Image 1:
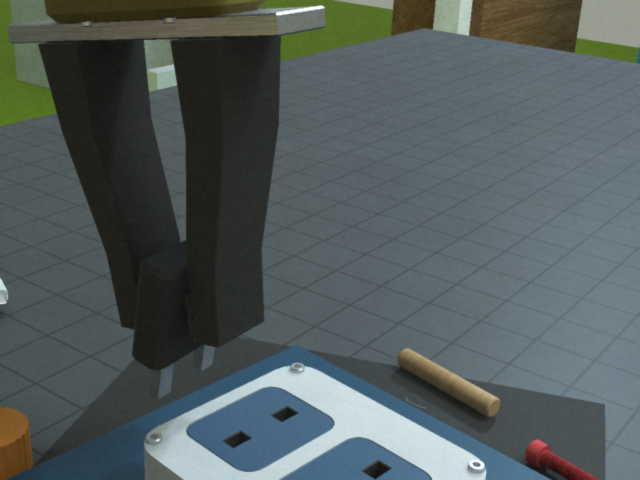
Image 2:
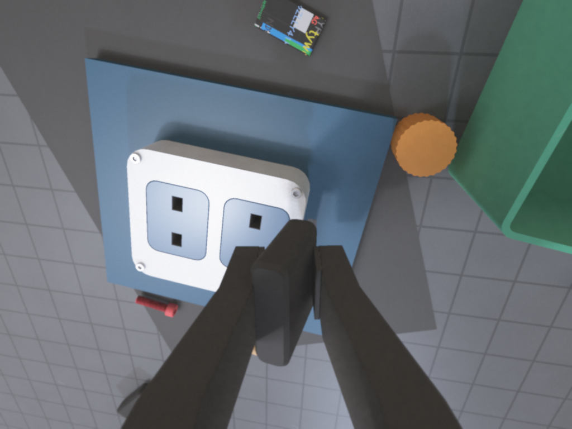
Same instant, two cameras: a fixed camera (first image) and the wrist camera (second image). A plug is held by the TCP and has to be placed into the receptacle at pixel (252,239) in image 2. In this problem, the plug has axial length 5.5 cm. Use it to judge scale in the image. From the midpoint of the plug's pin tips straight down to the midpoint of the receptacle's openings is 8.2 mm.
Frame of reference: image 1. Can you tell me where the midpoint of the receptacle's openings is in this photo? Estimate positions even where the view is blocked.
(261, 426)
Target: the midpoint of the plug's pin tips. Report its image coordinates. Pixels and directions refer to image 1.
(181, 379)
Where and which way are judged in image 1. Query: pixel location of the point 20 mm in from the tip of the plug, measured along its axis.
(187, 334)
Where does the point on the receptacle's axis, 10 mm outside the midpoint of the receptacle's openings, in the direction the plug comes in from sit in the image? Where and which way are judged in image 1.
(261, 401)
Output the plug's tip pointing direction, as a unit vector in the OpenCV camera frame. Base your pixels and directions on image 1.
[-0.18, 0.85, 0.49]
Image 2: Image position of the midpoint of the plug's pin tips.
(312, 245)
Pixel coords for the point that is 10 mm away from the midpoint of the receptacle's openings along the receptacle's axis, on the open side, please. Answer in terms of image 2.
(247, 249)
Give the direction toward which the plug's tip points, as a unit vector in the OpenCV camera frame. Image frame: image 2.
[0.33, -0.38, 0.86]
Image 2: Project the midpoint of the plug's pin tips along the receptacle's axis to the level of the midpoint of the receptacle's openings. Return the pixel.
(313, 237)
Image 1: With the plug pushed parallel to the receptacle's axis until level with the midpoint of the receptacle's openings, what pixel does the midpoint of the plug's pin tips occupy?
(181, 399)
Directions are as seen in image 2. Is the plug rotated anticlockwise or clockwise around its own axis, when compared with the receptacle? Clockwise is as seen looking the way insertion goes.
anticlockwise
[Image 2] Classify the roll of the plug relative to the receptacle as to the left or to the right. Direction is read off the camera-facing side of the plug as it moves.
left
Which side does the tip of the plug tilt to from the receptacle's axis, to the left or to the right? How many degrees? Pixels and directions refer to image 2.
right, 10 degrees
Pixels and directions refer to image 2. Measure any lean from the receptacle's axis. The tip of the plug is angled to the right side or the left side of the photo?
It is angled to the right side.
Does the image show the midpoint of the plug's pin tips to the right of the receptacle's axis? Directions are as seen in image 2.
yes
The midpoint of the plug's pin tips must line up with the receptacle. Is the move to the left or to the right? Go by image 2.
left
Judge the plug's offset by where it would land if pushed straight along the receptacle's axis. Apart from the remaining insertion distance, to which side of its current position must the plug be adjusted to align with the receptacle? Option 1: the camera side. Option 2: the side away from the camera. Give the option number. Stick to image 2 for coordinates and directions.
2
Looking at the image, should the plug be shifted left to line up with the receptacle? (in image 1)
No
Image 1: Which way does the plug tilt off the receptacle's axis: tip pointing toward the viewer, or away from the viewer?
away
